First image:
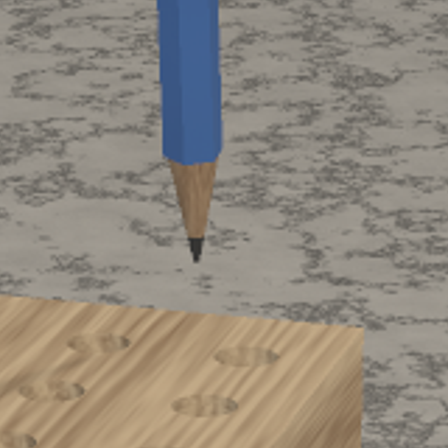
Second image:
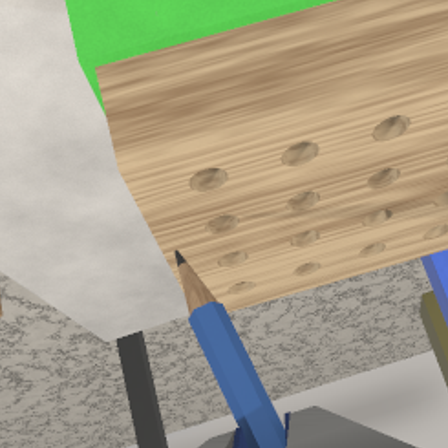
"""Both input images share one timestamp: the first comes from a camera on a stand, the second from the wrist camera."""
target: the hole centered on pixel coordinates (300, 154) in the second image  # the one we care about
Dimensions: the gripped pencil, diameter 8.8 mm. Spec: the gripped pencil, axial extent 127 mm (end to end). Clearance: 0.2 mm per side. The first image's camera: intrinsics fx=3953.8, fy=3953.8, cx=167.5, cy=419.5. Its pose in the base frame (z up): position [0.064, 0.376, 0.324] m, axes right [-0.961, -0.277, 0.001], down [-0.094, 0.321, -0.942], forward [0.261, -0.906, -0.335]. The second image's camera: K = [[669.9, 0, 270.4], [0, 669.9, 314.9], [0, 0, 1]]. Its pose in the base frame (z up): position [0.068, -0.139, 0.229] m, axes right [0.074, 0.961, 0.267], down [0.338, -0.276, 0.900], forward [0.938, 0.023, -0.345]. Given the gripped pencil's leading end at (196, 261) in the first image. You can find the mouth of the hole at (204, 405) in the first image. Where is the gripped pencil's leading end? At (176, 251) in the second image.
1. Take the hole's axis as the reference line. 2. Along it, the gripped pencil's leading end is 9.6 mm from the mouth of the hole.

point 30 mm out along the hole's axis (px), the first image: (205, 195)
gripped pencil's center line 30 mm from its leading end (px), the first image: (190, 72)
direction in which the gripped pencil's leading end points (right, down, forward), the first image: [0.03, 0.87, 0.50]
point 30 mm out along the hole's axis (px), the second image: (339, 268)
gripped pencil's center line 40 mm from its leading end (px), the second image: (246, 396)
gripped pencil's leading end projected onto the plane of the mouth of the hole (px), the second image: (167, 216)
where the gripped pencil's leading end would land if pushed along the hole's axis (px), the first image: (196, 324)
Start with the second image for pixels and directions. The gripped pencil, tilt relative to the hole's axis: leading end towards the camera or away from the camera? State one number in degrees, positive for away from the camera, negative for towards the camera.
+1
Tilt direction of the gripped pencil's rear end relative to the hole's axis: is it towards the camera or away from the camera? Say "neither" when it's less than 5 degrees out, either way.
neither
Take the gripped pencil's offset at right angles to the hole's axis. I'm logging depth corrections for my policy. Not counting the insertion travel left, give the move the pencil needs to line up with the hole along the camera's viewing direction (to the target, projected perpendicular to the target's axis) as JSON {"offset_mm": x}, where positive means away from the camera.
{"offset_mm": -9.9}
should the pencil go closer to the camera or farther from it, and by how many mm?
closer to the camera, 9.9 mm
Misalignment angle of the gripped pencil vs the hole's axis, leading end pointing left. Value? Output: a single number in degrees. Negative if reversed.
+10
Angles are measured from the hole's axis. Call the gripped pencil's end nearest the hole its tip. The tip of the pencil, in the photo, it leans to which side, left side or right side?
left
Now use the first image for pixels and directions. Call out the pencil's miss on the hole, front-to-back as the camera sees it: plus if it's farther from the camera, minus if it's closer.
+35.9 mm
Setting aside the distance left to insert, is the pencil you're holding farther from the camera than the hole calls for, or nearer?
Farther
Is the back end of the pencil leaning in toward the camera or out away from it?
toward
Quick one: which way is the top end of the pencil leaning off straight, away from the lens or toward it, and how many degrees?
Toward the lens, 10°
